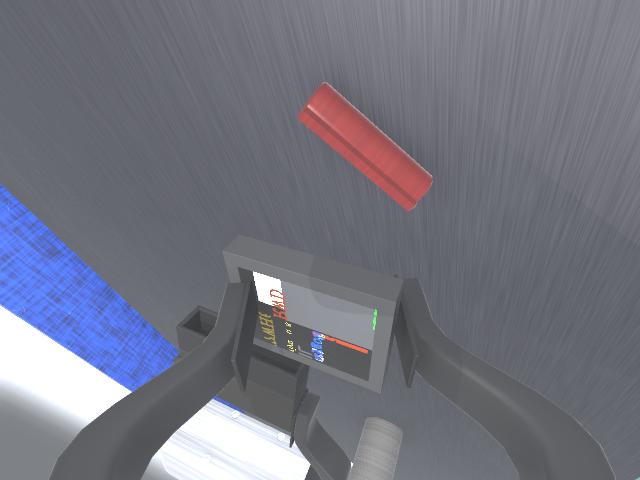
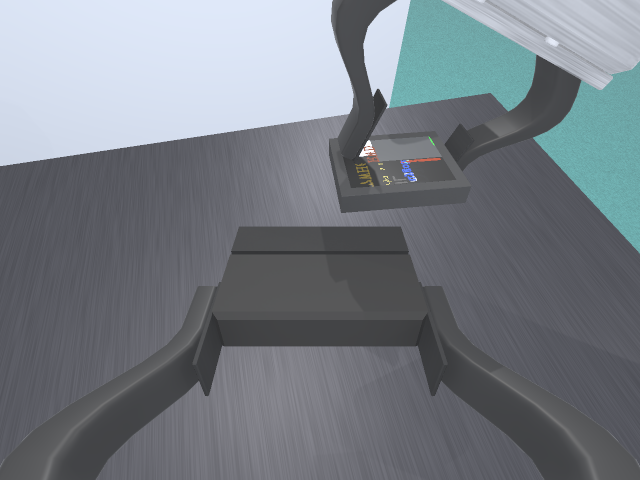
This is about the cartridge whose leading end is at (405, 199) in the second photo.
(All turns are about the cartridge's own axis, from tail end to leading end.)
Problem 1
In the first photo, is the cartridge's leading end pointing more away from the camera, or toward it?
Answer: Away

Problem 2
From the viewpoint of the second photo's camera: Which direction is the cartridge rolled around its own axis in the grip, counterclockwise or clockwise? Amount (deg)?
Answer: 25° counterclockwise

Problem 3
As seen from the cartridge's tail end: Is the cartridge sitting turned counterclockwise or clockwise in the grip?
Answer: Clockwise
